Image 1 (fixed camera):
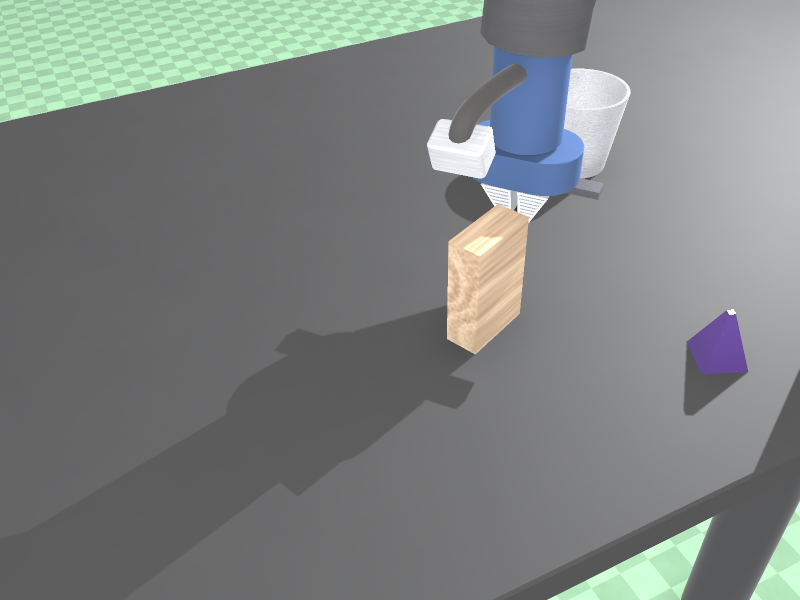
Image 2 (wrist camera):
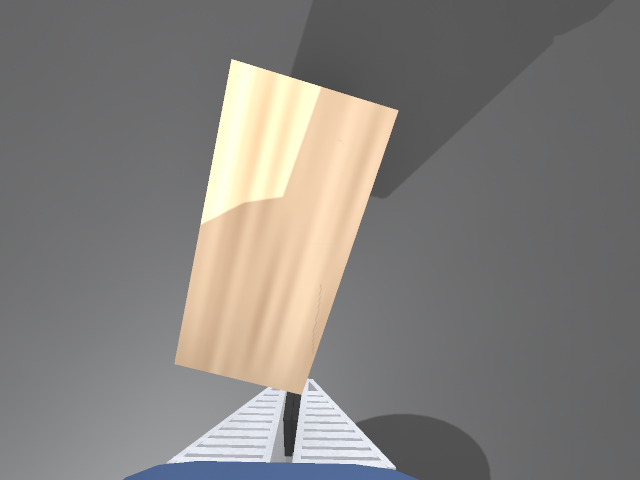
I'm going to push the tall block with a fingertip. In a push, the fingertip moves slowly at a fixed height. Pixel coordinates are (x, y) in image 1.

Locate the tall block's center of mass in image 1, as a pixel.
[486, 280]

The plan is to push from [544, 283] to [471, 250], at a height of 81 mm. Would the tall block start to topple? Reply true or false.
true
